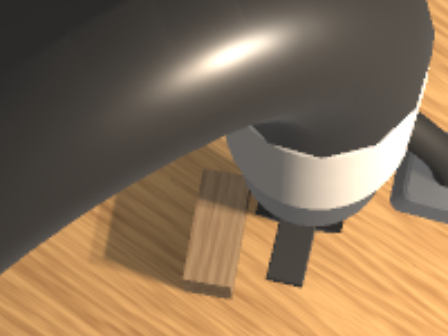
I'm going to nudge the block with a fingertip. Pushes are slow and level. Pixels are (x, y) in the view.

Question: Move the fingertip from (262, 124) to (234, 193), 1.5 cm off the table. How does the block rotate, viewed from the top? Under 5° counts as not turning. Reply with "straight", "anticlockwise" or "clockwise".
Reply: straight
